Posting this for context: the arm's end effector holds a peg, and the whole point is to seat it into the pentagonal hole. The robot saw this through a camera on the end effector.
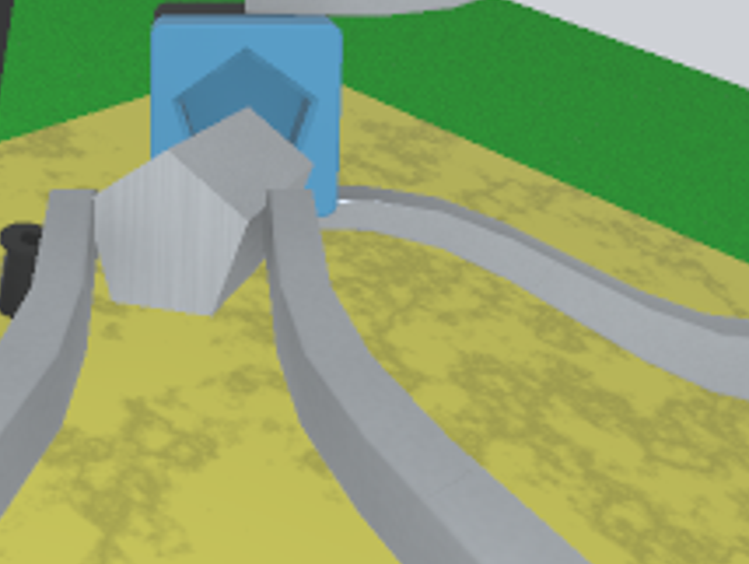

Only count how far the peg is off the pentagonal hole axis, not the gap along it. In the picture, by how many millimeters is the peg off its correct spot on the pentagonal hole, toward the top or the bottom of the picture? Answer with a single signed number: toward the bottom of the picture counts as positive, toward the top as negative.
+3.4 mm

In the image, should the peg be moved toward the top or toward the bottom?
Top

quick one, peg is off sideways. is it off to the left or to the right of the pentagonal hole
to the left

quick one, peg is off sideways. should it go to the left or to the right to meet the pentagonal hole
to the right

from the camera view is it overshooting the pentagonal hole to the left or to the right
to the left

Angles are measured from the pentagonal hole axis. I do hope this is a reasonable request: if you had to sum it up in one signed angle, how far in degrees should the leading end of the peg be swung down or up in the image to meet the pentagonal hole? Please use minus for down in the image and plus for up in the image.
+3°

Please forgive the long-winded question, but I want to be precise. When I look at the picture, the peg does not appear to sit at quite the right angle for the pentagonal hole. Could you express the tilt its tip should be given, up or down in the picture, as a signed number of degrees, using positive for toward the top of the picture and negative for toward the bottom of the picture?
+3°

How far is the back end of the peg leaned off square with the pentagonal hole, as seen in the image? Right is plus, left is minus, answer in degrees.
-18°

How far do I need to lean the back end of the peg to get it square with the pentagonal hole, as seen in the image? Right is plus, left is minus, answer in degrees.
18°

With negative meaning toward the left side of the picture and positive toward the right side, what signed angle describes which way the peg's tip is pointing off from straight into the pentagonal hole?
+18°
